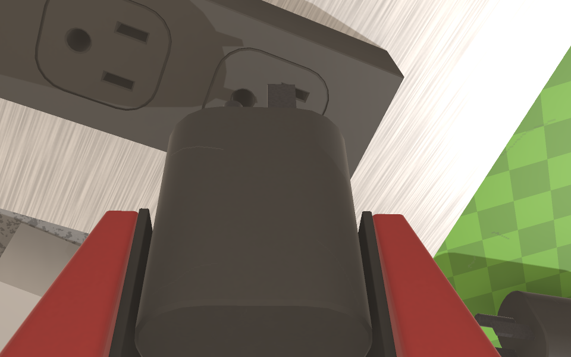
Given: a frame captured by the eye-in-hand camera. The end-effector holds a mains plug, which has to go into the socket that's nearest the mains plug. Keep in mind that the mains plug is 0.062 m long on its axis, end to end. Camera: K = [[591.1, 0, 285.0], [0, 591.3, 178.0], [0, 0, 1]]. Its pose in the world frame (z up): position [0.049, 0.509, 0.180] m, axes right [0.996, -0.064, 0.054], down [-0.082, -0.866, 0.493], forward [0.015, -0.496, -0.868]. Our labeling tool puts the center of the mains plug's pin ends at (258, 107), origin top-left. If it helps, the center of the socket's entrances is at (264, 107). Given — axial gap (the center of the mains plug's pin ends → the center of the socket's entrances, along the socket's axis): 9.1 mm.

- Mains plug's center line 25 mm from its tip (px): (256, 182)
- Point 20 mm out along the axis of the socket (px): (266, 142)
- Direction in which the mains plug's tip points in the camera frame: [-0.02, -0.70, 0.72]
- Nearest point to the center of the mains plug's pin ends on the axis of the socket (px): (265, 122)
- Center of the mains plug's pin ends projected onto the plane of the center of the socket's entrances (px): (257, 93)
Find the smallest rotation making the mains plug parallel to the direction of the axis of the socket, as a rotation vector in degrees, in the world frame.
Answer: [-14, 3, 0]
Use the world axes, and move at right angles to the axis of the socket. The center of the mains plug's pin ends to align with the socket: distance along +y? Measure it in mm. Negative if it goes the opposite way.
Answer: -4.0
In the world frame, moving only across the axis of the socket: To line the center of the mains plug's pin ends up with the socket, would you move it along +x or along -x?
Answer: +x
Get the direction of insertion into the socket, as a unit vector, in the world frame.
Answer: [0.00, 0.00, -1.00]
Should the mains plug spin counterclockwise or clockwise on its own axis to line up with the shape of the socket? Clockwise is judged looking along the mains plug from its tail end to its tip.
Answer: Clockwise
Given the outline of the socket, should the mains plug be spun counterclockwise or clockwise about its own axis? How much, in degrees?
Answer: 20° clockwise
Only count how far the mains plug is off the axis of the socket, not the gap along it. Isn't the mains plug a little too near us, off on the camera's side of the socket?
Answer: Yes
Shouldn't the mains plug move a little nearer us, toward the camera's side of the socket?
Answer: No
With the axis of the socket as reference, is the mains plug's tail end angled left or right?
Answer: Left
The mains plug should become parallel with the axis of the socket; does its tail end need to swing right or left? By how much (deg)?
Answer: 2° right
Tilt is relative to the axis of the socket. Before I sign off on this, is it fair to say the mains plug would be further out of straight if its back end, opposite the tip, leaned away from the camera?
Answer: Yes
